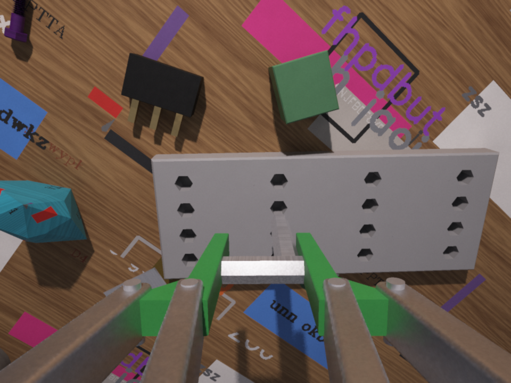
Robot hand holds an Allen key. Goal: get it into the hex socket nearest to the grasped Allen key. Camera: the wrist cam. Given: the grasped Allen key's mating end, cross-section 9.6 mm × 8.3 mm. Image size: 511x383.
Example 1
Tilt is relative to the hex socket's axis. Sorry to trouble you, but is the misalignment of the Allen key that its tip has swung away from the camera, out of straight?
Yes

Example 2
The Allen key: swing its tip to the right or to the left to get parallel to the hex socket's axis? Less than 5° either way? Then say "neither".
neither

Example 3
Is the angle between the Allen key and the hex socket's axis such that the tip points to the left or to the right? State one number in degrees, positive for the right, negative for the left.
0.7
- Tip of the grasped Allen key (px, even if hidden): (279, 221)
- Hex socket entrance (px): (278, 208)
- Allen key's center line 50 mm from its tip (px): (285, 253)
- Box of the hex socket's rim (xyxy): [270, 200, 287, 215]
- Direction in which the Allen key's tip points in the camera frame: [0.02, -0.17, 0.99]
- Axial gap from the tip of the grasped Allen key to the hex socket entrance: 17.0 mm
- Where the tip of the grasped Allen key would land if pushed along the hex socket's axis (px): (276, 209)
